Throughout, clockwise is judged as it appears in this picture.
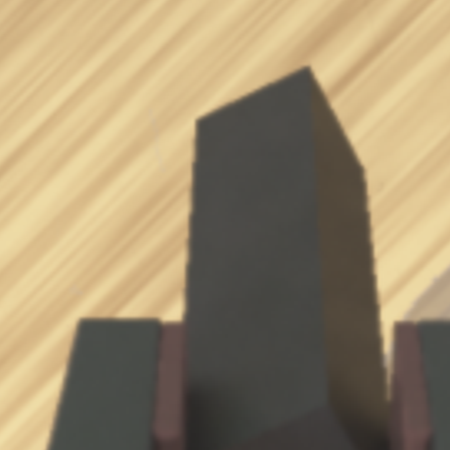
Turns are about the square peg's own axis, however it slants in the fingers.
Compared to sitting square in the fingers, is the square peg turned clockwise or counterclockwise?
Counterclockwise

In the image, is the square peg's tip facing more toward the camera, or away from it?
Away

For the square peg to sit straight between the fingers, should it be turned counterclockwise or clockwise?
Clockwise
